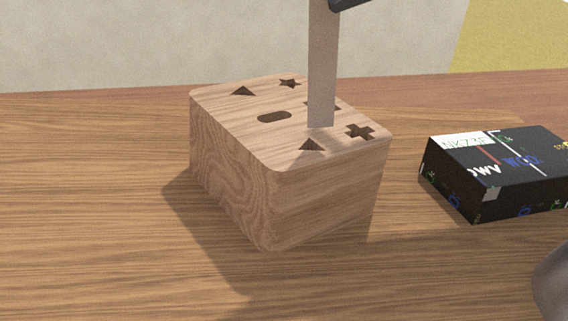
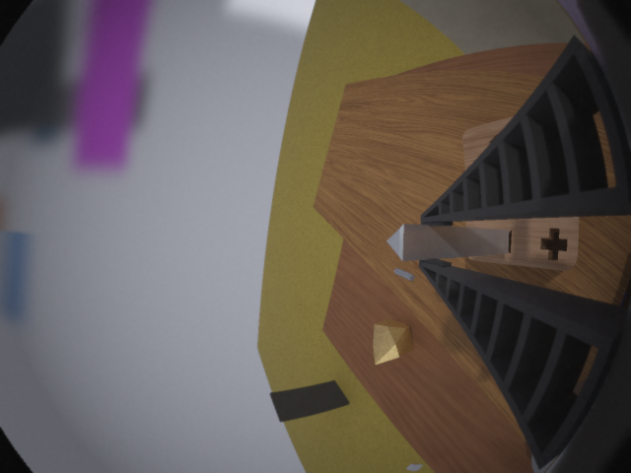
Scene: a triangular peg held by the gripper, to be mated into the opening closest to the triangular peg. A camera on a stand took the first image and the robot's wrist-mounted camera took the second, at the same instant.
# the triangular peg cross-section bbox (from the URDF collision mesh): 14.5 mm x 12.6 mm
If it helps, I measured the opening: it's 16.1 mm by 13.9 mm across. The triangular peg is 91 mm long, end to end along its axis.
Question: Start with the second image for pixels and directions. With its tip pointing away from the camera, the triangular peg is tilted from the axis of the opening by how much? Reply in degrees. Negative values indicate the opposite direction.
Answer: -10
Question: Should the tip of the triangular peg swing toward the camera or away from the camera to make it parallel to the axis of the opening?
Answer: away
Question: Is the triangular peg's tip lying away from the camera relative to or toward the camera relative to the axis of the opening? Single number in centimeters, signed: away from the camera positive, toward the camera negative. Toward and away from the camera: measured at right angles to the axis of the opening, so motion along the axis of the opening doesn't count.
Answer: -0.33
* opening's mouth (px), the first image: (311, 145)
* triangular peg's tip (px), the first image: (319, 124)
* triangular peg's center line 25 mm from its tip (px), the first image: (320, 85)
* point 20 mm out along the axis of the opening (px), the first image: (316, 114)
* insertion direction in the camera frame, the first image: [-0.11, 0.83, 0.54]
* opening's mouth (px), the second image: (505, 241)
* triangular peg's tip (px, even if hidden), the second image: (504, 241)
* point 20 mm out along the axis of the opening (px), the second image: (496, 240)
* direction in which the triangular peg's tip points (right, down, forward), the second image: [0.97, 0.01, 0.25]
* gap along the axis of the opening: 1.33 cm
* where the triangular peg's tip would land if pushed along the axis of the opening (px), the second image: (509, 242)
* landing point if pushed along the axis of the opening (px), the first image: (316, 144)
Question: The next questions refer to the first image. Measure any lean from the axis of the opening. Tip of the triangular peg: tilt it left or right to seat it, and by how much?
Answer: Left by 6°
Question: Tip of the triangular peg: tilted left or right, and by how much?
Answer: Right by 6°
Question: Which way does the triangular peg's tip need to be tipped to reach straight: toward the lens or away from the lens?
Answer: Toward the lens, by 9°.
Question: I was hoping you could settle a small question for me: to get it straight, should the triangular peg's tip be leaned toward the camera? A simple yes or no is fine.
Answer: Yes
